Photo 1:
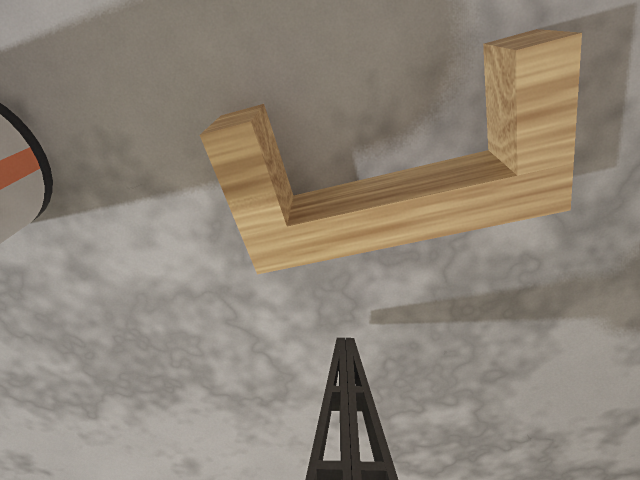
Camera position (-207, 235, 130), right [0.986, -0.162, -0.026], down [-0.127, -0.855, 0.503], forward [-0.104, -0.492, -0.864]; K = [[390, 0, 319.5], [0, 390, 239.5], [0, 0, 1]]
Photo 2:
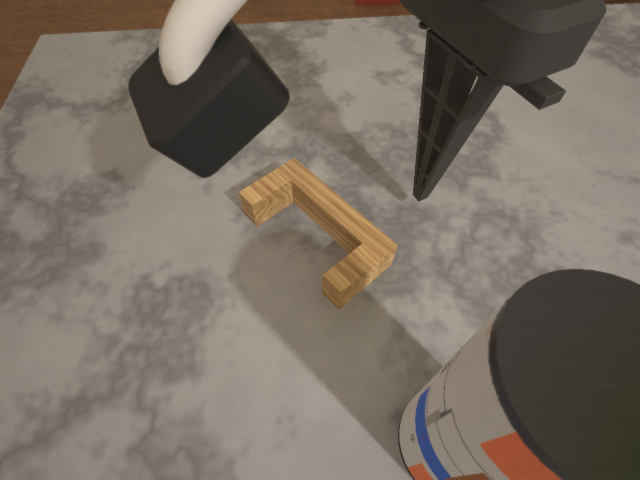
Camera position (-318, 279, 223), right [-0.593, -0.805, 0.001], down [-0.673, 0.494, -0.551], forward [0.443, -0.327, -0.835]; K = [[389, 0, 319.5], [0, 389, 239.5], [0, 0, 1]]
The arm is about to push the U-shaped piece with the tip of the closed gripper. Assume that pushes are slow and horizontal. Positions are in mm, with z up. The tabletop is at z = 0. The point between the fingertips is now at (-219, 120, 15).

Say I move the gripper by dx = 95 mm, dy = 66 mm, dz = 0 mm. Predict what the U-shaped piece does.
It slides along with almost no turn.

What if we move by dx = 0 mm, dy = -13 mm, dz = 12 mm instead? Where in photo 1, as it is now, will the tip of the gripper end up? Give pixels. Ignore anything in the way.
(350, 390)
